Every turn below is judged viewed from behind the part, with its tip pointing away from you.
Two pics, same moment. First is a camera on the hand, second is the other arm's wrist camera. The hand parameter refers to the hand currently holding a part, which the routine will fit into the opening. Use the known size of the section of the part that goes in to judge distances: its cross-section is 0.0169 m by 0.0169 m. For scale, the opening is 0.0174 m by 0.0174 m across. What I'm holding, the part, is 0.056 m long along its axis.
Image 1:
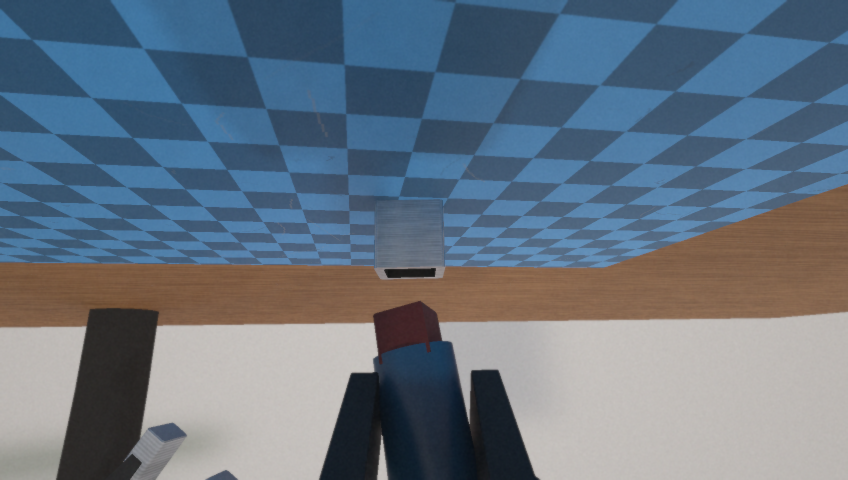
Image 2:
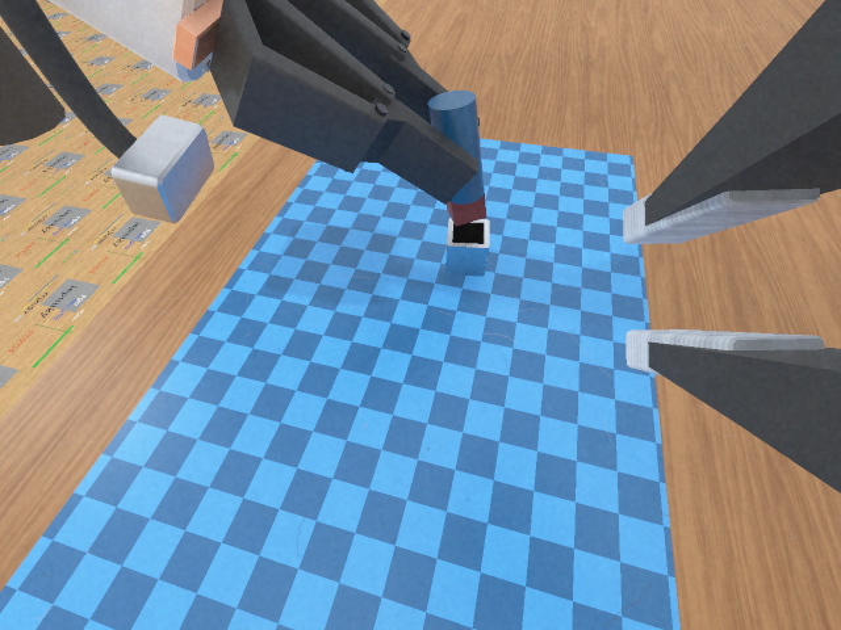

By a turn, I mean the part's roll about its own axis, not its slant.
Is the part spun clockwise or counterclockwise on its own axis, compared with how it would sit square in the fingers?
Counterclockwise

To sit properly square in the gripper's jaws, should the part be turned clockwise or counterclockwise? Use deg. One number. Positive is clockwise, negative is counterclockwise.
19
